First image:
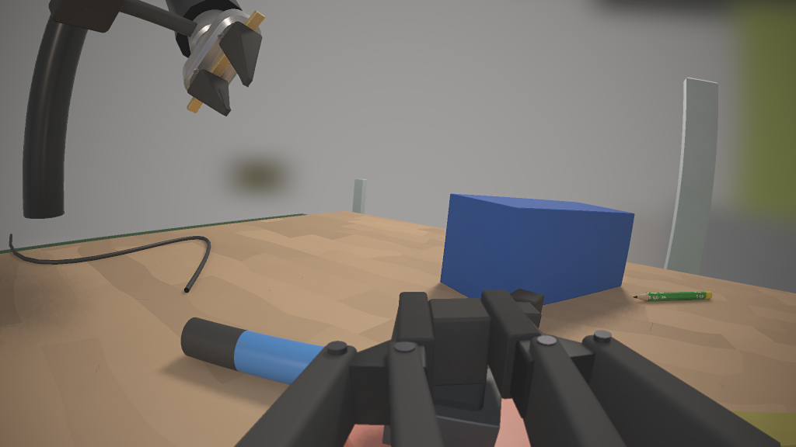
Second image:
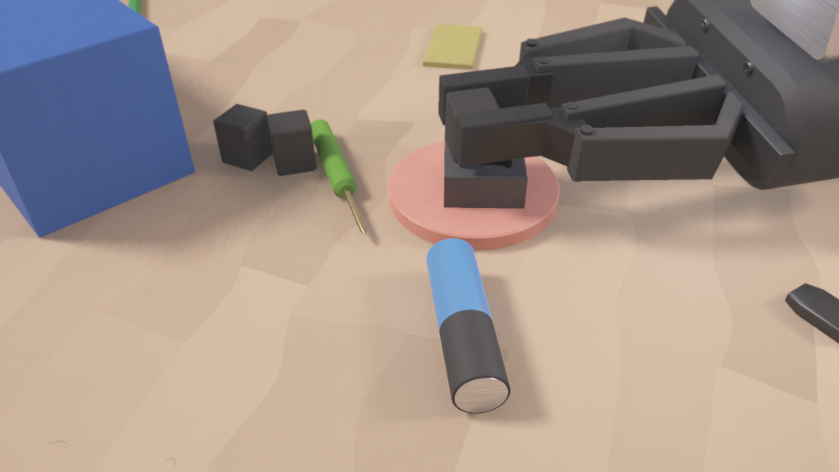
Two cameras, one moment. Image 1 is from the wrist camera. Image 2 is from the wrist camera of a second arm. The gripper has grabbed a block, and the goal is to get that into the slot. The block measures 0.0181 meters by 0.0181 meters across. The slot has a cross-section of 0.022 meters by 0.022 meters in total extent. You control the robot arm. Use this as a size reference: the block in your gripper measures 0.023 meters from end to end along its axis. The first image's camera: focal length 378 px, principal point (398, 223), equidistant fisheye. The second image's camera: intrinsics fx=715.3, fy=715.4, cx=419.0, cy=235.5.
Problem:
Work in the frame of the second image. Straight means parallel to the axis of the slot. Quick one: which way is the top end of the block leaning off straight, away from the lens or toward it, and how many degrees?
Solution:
Toward the lens, 6°

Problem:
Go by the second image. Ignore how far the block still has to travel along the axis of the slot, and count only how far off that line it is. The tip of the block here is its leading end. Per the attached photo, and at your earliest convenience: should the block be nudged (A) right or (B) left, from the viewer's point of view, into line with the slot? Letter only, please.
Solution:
A

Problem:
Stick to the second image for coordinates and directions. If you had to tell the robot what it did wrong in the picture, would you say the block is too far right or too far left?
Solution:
I'd say it's too far left.

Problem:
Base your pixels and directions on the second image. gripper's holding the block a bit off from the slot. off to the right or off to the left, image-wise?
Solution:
to the left

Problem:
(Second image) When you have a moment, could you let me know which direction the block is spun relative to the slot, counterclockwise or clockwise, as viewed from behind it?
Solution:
Counterclockwise

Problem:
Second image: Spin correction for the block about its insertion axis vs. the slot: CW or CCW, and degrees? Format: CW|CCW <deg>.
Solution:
CW 14

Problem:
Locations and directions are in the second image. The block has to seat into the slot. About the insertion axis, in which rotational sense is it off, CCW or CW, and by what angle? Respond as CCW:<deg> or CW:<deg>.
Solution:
CCW:14
